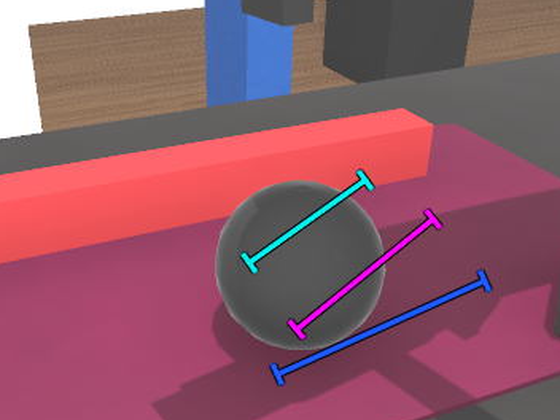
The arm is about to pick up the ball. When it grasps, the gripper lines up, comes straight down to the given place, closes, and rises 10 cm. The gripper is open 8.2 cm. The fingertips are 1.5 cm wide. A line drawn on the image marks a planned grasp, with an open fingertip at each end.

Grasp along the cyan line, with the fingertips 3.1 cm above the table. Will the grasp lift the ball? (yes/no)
no
